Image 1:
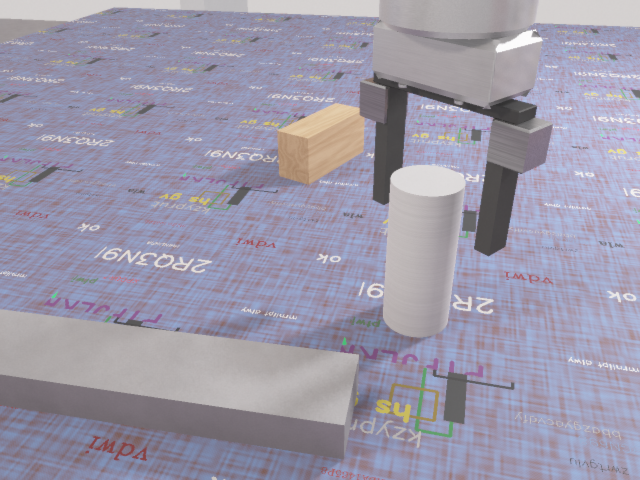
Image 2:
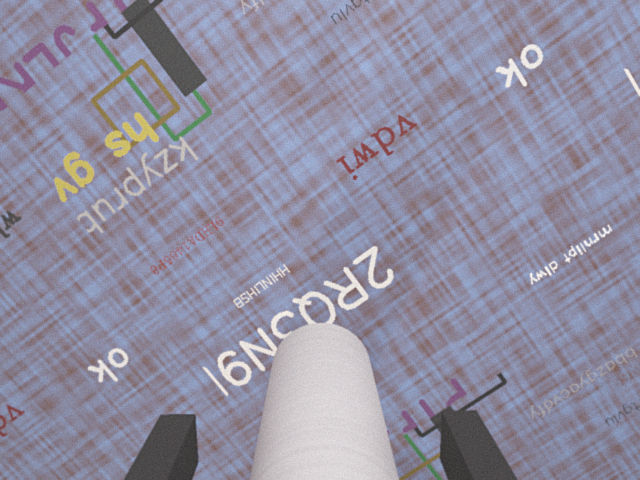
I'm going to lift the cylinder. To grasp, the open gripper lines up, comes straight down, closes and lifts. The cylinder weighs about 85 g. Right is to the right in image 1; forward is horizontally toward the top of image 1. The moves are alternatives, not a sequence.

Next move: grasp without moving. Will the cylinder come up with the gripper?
Yes

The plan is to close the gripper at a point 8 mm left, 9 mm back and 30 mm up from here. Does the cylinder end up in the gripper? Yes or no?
No

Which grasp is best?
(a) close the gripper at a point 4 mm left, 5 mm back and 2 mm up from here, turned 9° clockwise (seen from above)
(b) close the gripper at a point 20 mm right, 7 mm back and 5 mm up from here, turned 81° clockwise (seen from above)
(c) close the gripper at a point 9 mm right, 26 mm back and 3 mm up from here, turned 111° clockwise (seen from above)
(a)
